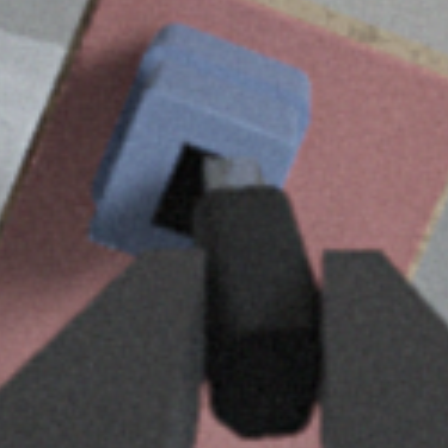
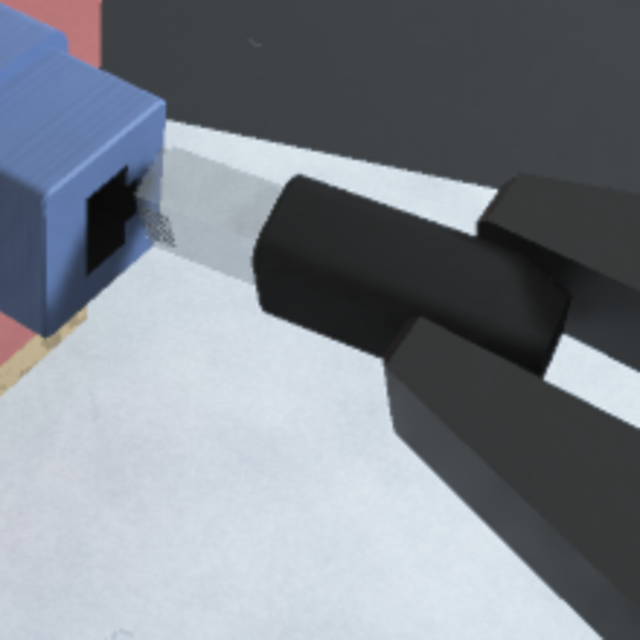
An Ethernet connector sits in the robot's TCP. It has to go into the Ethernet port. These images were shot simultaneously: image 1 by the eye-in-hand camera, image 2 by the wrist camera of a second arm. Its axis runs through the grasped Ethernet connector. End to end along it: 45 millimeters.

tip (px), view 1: (230, 197)
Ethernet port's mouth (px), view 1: (191, 191)
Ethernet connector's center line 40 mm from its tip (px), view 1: (266, 358)
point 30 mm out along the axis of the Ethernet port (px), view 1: (169, 287)
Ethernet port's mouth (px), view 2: (106, 221)
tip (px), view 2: (153, 196)
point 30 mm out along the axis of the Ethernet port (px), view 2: (337, 347)
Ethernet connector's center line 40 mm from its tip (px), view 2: (504, 328)
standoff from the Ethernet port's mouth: 3 mm
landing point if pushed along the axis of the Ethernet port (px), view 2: (132, 185)
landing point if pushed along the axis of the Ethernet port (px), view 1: (231, 190)
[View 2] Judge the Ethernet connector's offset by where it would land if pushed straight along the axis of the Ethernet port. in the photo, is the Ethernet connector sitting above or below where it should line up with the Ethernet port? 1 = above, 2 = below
1
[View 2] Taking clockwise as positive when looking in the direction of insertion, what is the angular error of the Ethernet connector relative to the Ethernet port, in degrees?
-21°
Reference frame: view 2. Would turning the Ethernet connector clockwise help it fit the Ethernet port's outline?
Yes.
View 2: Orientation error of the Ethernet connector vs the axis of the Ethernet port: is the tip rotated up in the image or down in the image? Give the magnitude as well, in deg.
down, 7°
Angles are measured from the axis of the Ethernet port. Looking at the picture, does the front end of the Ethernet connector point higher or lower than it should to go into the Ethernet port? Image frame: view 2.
lower
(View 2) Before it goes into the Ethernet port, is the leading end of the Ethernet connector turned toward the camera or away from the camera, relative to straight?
toward
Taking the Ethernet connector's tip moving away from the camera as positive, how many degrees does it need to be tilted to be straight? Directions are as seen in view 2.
6°
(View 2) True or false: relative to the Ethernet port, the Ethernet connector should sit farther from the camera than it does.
False
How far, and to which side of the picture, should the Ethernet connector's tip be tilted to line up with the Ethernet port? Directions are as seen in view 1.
9° to the right
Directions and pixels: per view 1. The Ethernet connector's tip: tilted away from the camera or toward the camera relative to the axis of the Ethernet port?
toward
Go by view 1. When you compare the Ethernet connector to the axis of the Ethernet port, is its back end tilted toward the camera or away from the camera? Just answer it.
away
